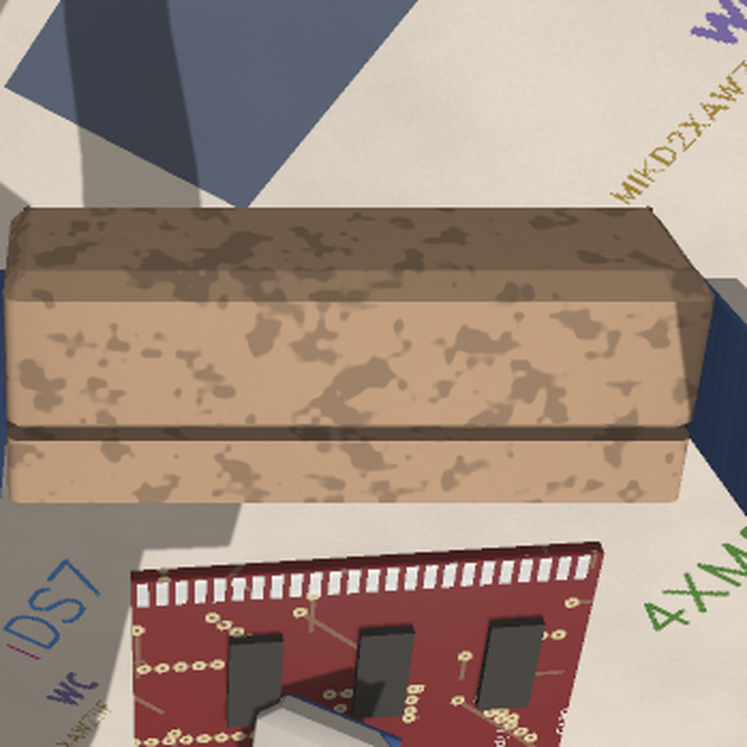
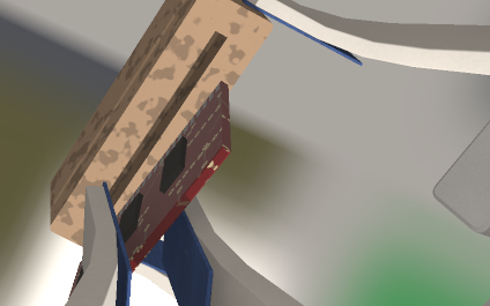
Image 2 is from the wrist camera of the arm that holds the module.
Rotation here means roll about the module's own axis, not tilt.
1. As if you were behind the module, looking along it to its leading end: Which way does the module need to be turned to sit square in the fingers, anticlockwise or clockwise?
Anticlockwise

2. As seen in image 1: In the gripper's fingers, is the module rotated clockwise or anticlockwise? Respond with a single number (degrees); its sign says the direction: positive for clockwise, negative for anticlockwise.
-30.8

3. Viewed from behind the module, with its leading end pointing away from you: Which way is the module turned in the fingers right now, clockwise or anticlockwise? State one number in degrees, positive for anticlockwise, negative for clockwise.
-30.8

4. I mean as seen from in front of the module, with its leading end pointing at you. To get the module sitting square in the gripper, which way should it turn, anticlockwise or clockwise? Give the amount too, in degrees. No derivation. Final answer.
Clockwise, 30.8°
